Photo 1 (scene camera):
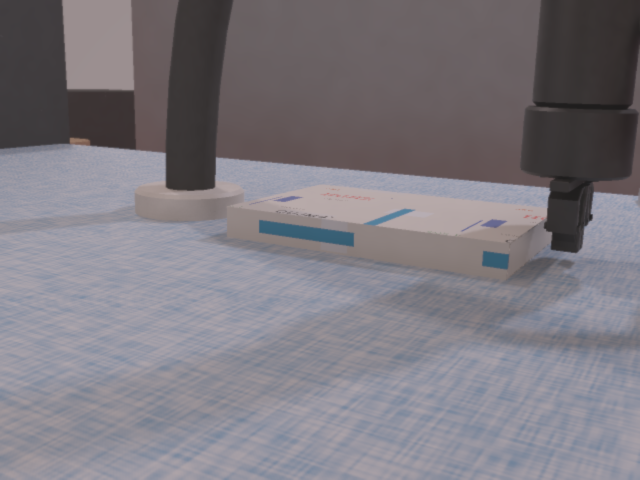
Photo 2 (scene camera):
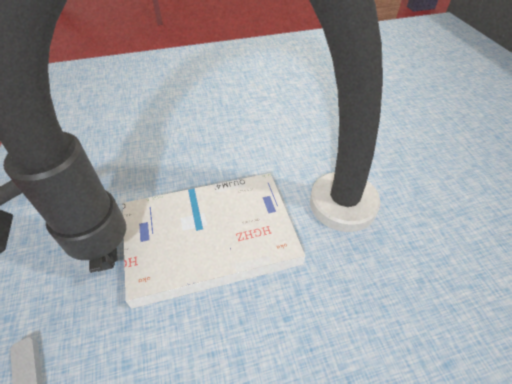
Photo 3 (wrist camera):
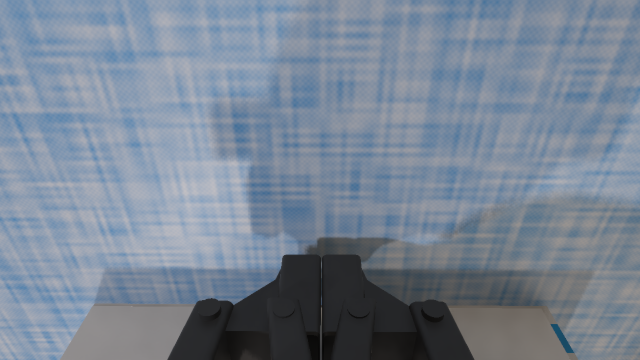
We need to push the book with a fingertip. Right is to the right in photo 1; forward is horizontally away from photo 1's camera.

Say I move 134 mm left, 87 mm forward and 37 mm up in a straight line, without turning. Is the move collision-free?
No.
